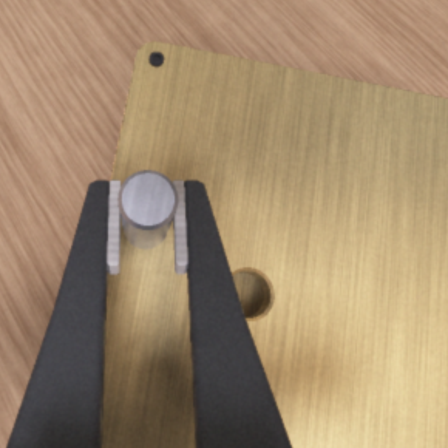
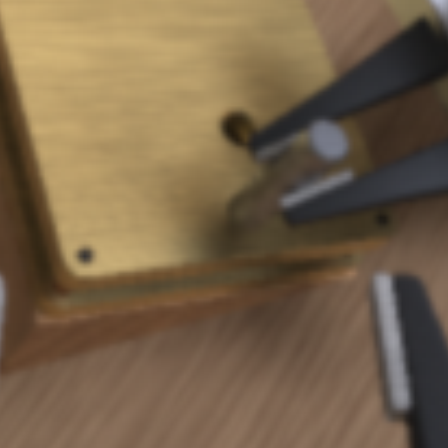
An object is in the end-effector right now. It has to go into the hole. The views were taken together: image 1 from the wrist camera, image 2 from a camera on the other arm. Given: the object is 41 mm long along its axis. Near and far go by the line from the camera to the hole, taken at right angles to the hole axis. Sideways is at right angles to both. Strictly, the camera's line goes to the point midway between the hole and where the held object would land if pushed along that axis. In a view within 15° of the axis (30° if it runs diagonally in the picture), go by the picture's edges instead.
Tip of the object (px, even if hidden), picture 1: x=145, y=226
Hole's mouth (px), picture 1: x=248, y=294
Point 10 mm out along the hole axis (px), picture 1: x=259, y=293
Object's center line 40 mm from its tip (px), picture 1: x=148, y=199
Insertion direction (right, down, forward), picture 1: [-0.06, 0.28, 0.96]
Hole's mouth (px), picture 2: x=240, y=128
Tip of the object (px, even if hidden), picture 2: x=244, y=213
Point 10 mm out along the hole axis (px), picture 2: x=256, y=108
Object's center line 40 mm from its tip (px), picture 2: x=328, y=140
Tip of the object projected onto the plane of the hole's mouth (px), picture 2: x=238, y=220
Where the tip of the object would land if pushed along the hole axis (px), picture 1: x=144, y=228
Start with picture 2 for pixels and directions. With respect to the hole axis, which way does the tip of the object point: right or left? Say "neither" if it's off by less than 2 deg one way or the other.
Left
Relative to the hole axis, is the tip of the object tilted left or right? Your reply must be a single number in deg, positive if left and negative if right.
+3
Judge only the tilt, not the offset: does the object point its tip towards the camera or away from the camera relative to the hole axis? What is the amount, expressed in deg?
Away, 1 deg
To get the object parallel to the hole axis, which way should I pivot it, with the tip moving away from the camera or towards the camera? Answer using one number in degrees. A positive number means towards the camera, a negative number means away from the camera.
+1
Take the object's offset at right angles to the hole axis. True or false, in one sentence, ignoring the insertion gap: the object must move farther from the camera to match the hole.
True, it must move farther from the camera.
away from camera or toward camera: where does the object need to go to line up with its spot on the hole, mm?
away from camera, 24.4 mm
